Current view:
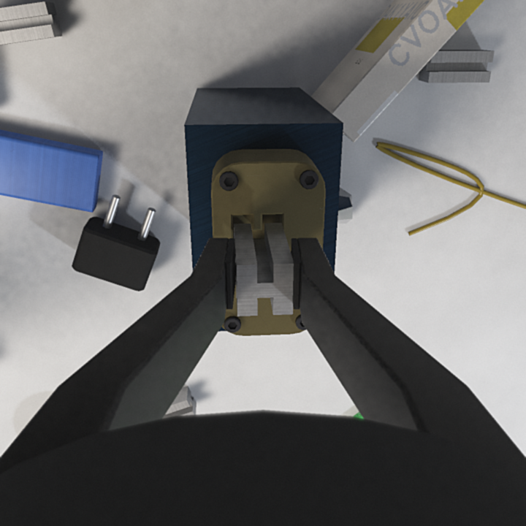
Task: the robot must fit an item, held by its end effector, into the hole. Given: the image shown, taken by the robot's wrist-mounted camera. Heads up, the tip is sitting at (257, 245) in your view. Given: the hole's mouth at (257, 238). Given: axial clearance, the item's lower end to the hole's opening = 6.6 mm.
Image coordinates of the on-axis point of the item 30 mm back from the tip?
(265, 288)
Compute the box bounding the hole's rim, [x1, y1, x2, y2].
[232, 214, 282, 261]
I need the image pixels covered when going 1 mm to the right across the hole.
3.1
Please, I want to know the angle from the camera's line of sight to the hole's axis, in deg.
21 degrees
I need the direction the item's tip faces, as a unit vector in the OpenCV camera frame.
[-0.07, -0.41, 0.91]
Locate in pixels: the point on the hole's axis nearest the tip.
(258, 246)
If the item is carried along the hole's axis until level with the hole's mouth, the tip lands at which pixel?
(256, 237)
